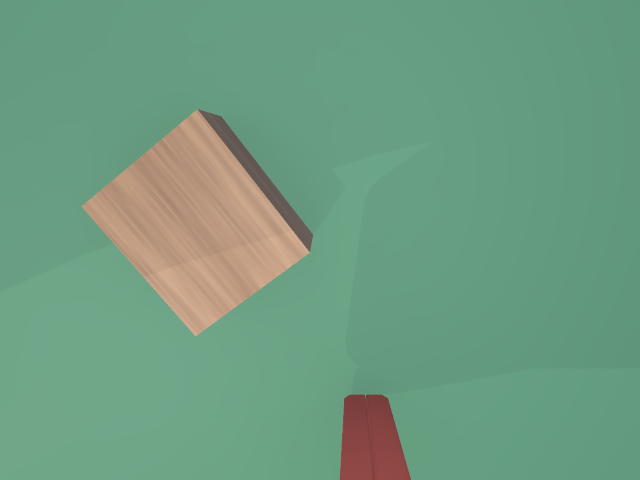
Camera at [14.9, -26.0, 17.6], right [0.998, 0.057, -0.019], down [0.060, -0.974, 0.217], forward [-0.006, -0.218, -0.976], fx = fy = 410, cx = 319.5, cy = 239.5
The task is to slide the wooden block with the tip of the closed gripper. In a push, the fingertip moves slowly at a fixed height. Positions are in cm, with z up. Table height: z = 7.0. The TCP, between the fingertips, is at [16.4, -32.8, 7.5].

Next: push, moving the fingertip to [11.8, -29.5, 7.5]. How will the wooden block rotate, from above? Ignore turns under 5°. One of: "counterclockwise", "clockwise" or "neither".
clockwise
